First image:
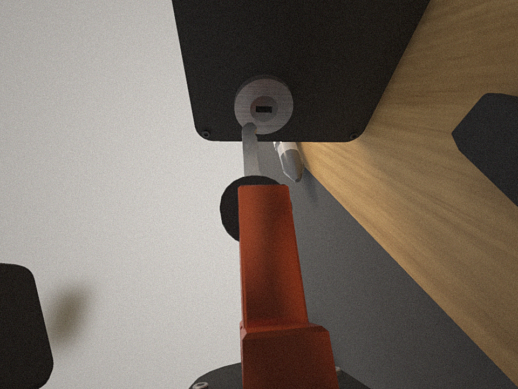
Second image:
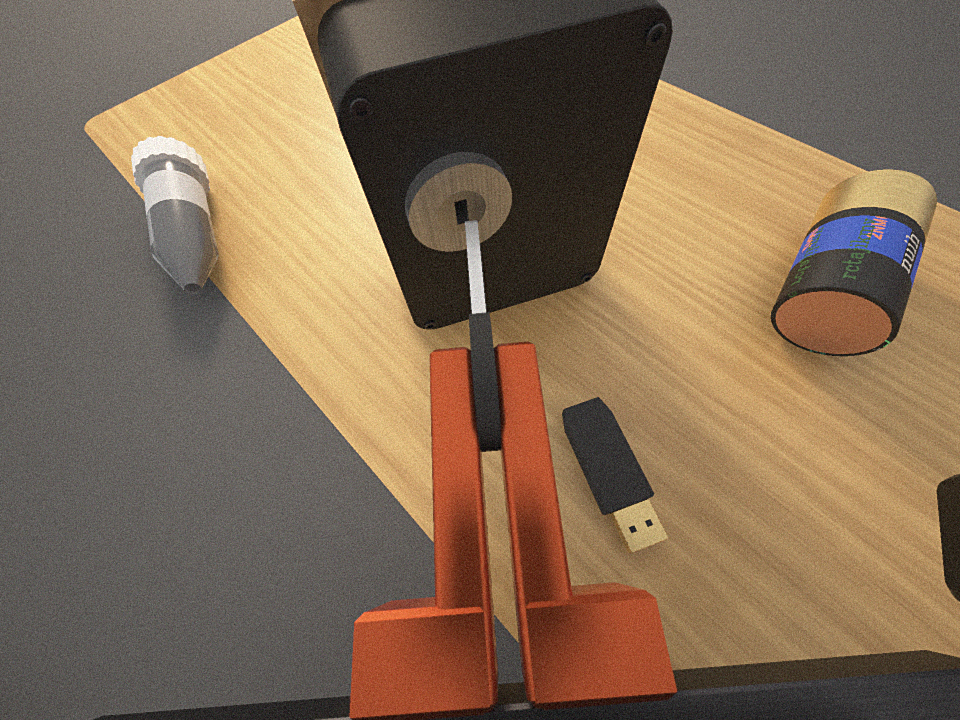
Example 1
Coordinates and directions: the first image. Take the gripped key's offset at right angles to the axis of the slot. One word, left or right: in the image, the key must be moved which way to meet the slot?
right
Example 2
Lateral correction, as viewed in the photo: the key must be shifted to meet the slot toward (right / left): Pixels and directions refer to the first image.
Right
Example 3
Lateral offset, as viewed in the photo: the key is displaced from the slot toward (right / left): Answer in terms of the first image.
Left
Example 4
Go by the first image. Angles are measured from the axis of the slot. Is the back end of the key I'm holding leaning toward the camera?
No.
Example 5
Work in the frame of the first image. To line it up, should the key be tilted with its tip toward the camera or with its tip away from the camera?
Tilt it 14° with its tip away from the camera.
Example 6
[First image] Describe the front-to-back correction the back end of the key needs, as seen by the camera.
Leaning toward the camera
